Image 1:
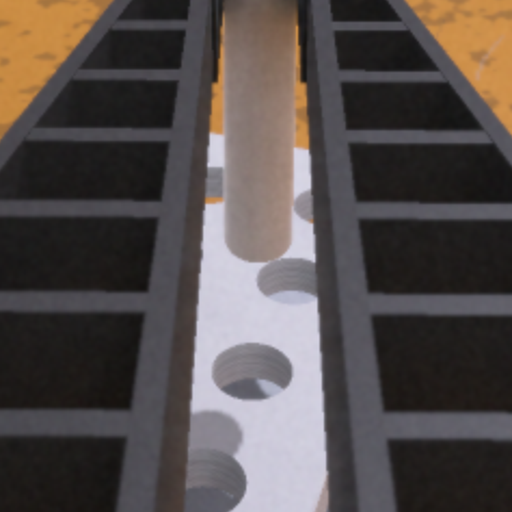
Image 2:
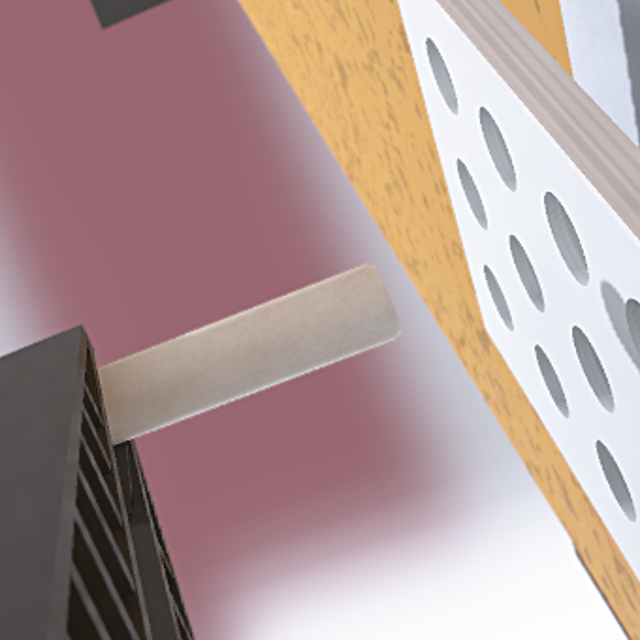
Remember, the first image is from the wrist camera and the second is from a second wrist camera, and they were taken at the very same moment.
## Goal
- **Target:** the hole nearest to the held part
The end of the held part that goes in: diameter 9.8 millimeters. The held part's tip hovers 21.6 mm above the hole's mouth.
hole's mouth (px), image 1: (252, 370)
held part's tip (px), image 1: (258, 243)
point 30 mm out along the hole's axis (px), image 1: (253, 195)
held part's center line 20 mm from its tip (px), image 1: (259, 119)
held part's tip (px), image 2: (387, 298)
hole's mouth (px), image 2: (566, 238)
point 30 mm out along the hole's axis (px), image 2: (324, 331)
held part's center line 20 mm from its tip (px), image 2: (231, 358)
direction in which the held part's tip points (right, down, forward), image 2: [0.92, -0.36, -0.16]
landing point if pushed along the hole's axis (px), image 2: (562, 231)
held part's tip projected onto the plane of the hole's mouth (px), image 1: (257, 368)
